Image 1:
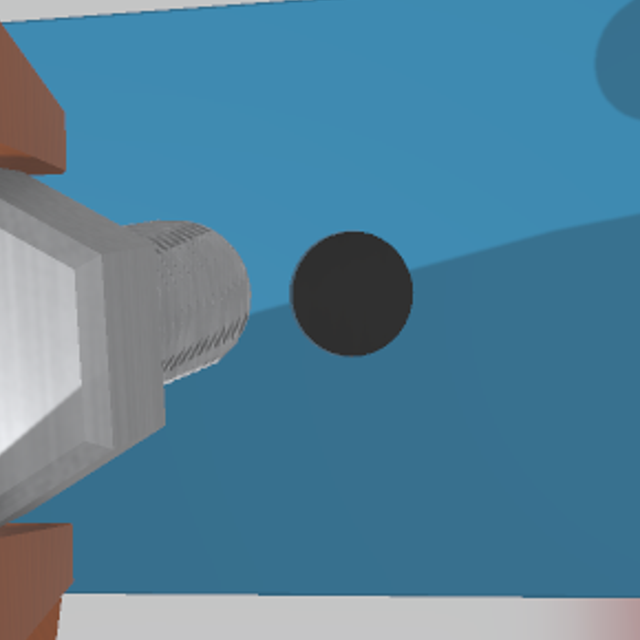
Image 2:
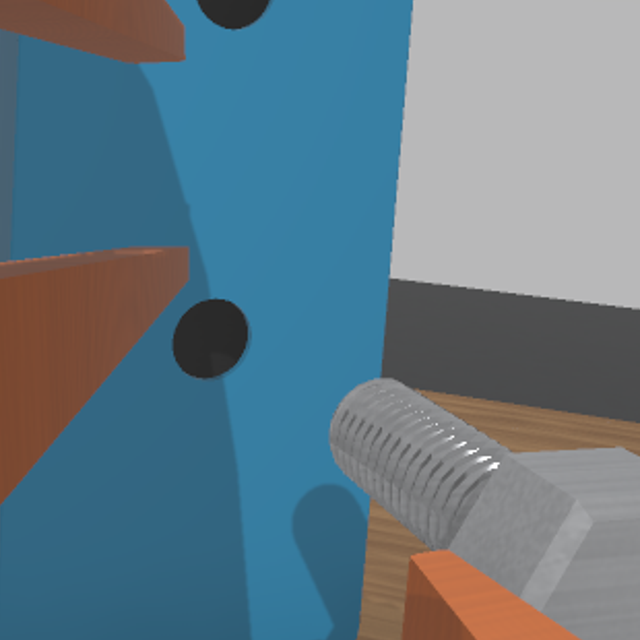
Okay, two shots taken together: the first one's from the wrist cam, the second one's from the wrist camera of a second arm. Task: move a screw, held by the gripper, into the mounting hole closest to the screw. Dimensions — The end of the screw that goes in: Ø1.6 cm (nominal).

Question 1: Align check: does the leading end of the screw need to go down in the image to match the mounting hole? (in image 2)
Yes
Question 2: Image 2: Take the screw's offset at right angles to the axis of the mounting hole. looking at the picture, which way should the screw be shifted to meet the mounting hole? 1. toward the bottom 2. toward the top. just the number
1
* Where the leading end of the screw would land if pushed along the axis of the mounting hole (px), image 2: [212, 317]
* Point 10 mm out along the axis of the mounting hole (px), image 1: [335, 293]
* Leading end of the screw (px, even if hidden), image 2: [376, 429]
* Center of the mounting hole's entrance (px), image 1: [350, 294]
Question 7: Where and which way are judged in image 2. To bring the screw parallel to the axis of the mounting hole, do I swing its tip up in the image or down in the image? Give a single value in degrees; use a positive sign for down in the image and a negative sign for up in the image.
-1.7
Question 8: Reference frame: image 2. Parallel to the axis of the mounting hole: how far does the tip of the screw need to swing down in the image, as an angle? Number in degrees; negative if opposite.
-1.7
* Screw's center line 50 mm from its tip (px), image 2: [576, 580]
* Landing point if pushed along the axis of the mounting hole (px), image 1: [317, 297]
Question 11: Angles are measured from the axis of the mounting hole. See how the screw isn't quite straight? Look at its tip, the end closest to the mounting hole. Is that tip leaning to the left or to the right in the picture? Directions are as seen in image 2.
Right
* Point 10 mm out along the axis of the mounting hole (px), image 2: [231, 353]
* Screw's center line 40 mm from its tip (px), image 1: [40, 332]
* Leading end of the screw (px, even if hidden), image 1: [180, 295]
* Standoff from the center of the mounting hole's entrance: 67.2 mm
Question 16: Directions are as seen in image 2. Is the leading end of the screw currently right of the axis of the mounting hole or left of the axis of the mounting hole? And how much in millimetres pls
0.0 mm
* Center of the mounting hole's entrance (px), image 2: [212, 340]
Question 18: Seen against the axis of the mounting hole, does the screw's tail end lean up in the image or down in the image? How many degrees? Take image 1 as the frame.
Down, 4.9°
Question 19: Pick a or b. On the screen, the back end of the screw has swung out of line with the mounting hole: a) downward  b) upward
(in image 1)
a
